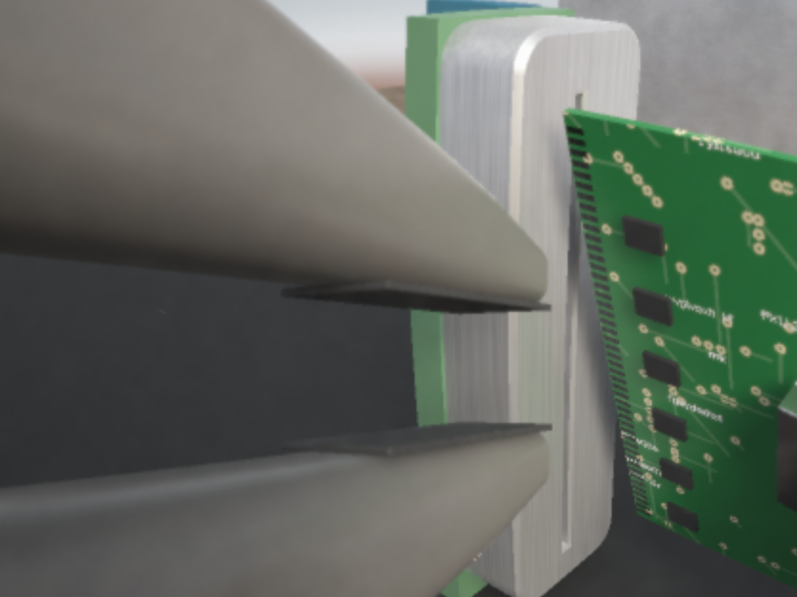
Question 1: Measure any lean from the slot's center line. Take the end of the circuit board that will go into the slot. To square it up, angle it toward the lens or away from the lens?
Toward the lens

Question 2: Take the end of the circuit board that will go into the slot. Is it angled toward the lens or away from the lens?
Away from the lens

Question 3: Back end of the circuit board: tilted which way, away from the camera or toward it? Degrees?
Toward the camera, 2.4°

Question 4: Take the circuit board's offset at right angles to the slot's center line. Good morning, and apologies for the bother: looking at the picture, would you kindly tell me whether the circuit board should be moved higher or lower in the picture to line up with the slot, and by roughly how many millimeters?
Lower, by 3 mm

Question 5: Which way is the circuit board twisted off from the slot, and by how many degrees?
Counterclockwise, 17.1°

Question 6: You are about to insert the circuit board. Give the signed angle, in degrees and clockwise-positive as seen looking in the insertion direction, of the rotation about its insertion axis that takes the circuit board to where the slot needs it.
+17.1°

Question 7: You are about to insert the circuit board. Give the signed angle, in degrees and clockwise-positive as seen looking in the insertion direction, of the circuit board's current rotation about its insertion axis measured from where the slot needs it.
-17.1°
